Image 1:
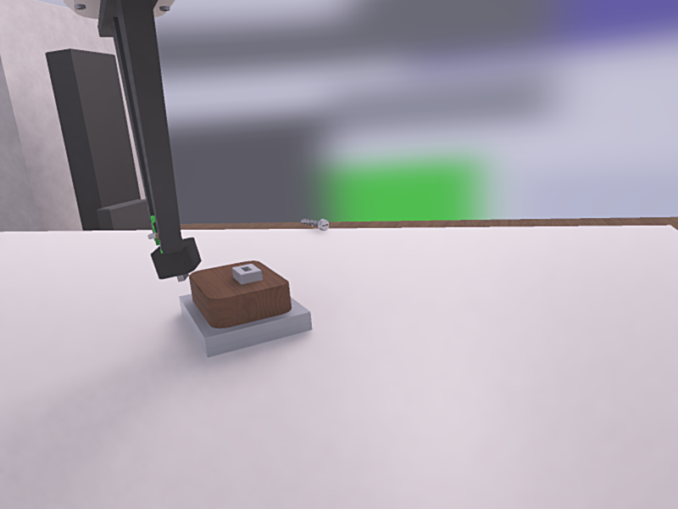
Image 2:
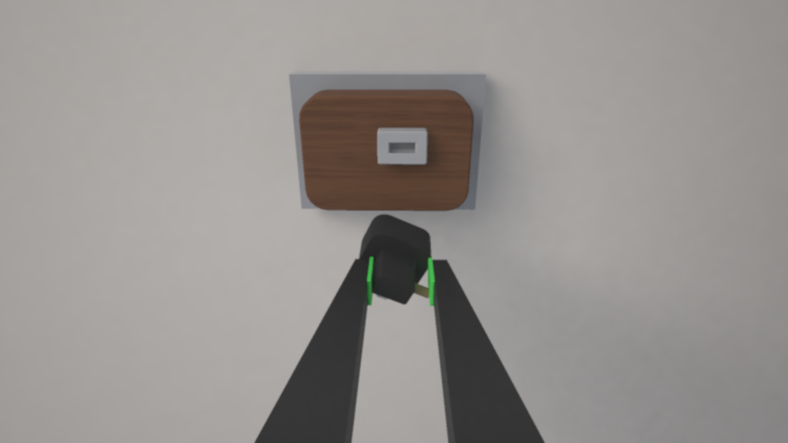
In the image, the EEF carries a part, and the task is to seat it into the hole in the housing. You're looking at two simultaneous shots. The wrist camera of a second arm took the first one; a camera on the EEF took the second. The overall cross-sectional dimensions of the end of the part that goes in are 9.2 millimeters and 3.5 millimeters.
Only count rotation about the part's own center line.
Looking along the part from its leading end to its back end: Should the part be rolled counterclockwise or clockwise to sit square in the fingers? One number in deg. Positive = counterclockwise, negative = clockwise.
-25

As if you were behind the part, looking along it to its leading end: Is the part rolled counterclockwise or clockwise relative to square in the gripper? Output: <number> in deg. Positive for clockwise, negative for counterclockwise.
25

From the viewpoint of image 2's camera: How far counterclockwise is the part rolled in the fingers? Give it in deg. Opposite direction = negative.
-25

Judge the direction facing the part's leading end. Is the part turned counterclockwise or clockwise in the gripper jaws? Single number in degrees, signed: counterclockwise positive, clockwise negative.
25
